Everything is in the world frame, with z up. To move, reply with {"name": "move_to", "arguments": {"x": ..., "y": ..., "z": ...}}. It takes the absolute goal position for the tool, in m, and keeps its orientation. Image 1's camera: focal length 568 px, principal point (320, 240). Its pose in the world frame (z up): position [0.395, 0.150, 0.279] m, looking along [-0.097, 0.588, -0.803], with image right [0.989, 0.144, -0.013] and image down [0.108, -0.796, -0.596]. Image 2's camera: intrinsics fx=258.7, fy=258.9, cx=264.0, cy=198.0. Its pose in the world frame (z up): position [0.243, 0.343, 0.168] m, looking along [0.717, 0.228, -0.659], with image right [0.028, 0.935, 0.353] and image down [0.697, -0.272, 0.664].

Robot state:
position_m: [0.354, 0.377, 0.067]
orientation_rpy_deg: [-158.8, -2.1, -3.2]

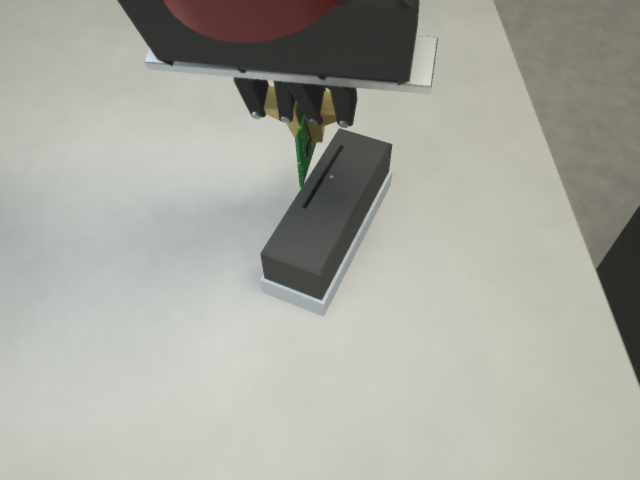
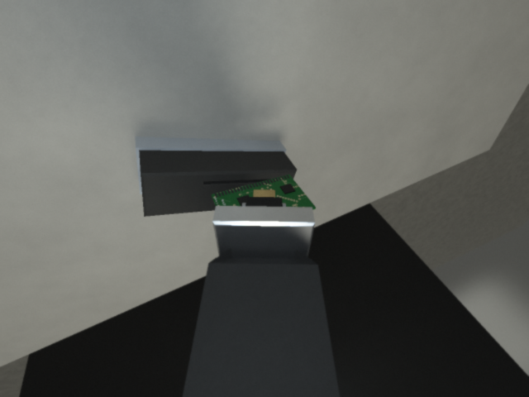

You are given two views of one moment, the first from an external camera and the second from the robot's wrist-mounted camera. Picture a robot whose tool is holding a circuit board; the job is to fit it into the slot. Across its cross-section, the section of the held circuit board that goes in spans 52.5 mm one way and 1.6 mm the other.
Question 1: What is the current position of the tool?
[0.354, 0.377, 0.067]
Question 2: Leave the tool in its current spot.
{"name": "move_to", "arguments": {"x": 0.354, "y": 0.377, "z": 0.067}}
